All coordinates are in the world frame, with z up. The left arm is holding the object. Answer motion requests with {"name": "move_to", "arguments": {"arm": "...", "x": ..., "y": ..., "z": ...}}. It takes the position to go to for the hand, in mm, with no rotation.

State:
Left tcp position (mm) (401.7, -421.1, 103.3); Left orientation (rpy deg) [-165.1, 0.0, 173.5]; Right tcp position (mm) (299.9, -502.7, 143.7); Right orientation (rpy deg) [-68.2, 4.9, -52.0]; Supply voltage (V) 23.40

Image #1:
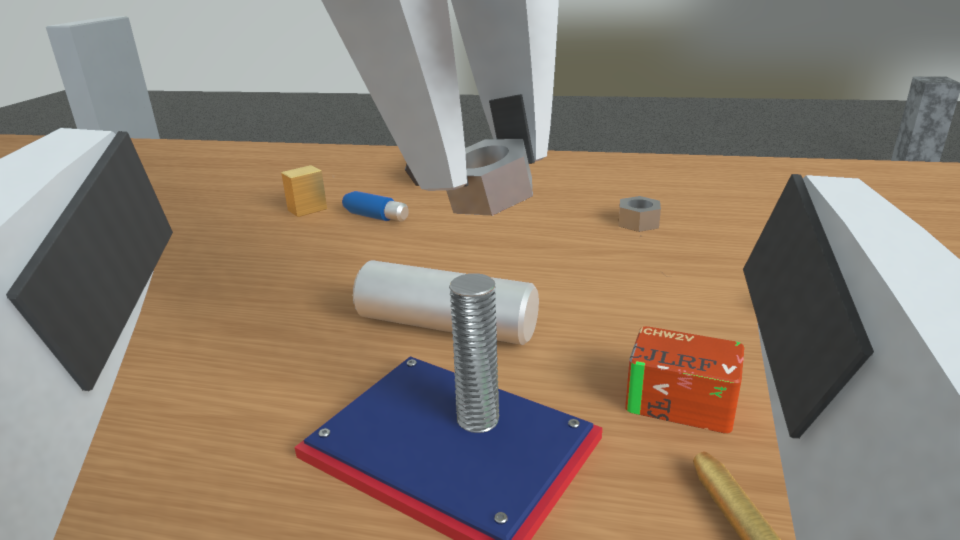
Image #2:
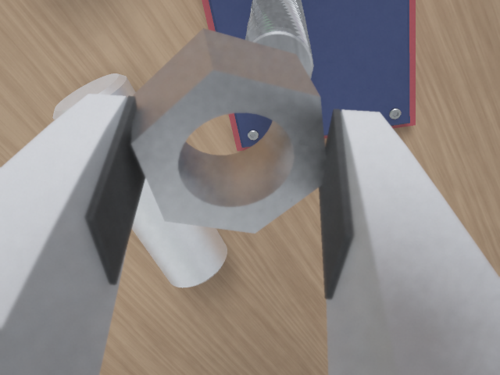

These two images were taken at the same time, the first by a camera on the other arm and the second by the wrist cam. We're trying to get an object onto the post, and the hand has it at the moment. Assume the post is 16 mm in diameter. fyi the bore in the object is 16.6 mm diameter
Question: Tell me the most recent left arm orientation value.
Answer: [-165.1, 0.0, 173.5]
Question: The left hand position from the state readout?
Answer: (401.7, -421.1, 103.3)
